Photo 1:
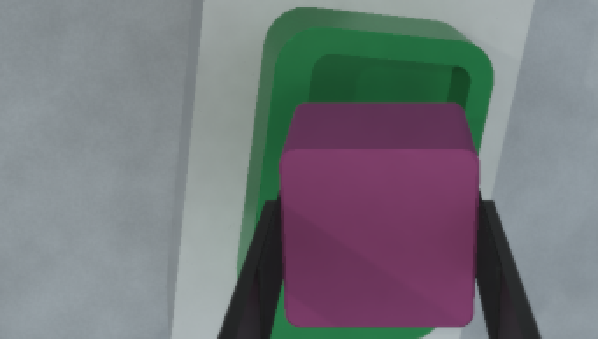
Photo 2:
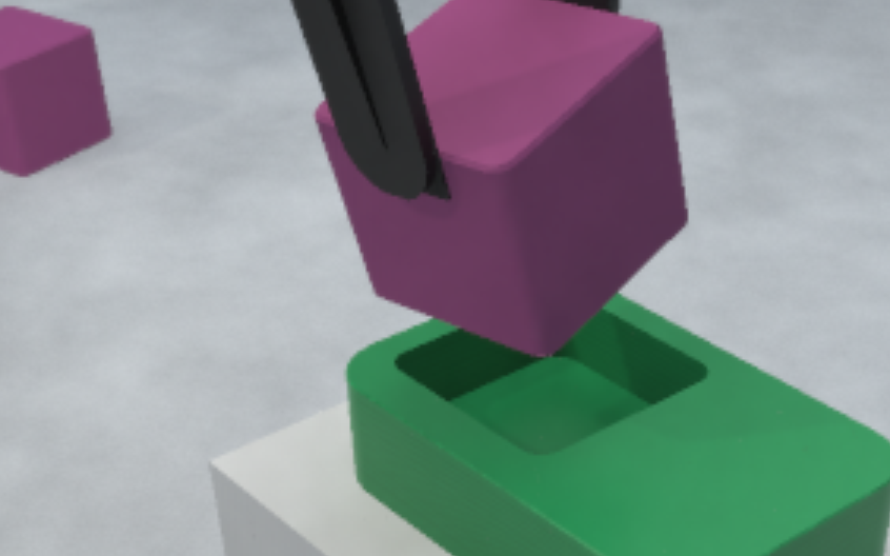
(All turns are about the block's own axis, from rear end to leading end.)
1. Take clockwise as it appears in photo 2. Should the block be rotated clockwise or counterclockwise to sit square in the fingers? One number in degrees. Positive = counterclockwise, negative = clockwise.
0.0
